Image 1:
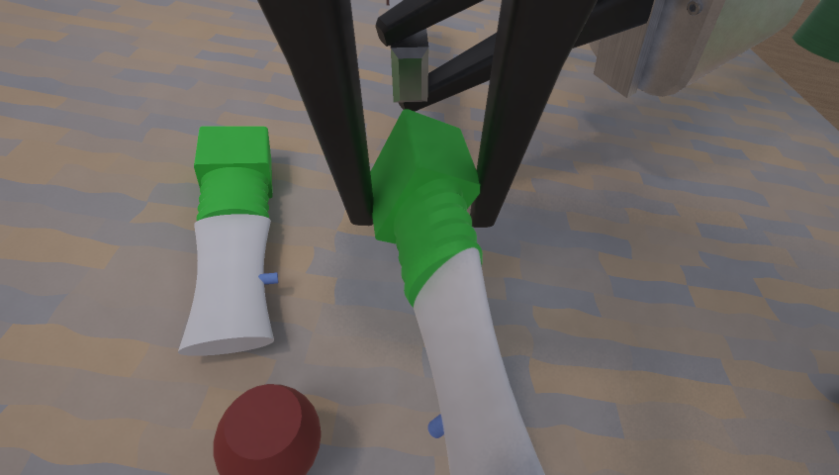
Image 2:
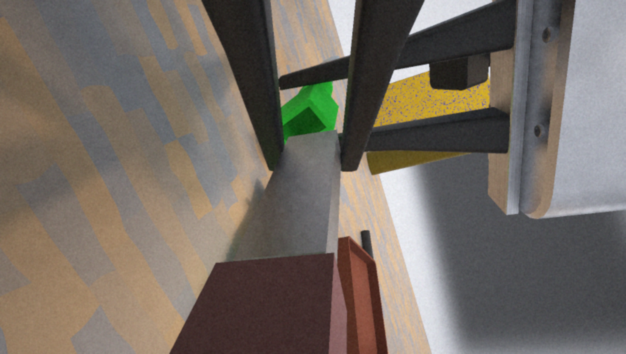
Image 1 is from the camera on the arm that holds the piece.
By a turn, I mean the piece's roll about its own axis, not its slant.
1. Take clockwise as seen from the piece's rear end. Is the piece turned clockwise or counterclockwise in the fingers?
clockwise

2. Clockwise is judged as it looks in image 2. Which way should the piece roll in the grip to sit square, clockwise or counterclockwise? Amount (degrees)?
clockwise, 27°

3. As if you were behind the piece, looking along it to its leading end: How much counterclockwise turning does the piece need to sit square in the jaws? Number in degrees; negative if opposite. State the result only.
27
